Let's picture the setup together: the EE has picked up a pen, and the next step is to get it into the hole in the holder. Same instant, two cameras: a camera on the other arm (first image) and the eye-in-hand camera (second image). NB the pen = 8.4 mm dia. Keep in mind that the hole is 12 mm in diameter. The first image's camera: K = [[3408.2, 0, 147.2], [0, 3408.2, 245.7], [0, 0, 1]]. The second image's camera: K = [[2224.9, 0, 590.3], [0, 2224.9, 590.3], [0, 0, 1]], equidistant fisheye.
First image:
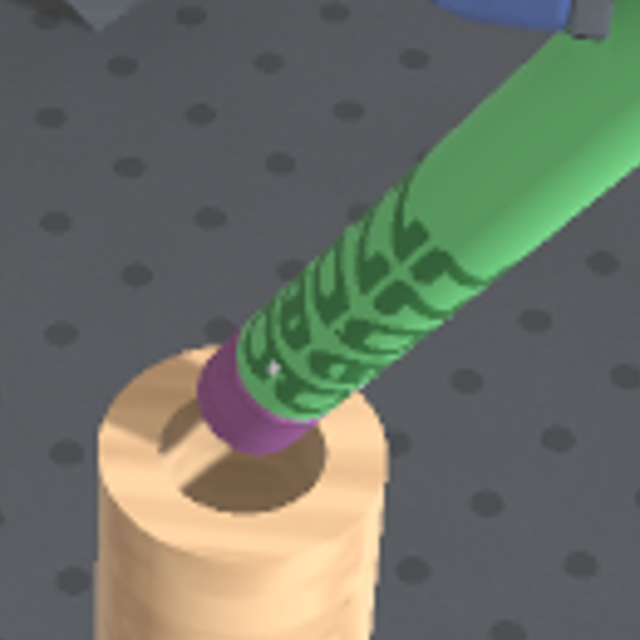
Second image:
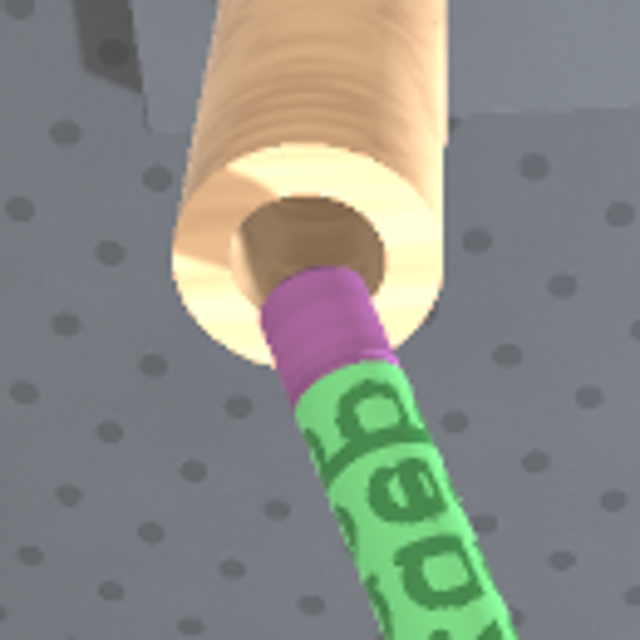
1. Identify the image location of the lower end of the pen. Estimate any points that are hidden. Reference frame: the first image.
(249, 401)

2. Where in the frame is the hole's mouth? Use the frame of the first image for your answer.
(242, 450)

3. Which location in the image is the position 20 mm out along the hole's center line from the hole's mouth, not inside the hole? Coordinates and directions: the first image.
(253, 251)

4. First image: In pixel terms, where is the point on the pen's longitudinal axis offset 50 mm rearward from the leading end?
(535, 153)

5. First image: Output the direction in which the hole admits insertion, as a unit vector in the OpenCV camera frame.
[-0.02, 0.71, 0.71]

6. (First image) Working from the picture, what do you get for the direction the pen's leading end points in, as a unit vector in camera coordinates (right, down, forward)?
[-0.30, 0.32, 0.90]

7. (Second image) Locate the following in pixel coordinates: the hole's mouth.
(307, 261)

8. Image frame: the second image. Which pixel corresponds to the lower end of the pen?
(307, 293)

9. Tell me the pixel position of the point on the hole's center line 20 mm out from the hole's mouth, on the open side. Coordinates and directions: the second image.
(293, 422)

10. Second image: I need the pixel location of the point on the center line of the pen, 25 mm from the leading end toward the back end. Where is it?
(425, 576)

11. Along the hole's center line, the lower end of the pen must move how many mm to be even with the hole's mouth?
4.8 mm

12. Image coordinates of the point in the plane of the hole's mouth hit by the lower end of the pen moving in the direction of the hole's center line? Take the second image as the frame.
(310, 257)

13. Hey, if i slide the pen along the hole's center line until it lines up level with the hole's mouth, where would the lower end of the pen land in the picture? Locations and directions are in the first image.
(246, 446)

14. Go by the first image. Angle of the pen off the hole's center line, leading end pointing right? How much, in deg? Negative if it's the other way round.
-18.1

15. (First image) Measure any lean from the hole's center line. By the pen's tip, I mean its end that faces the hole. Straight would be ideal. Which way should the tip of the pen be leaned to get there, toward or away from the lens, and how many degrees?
Toward the lens, 24.1°

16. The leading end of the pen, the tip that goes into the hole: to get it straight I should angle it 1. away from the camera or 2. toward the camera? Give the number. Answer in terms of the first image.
2
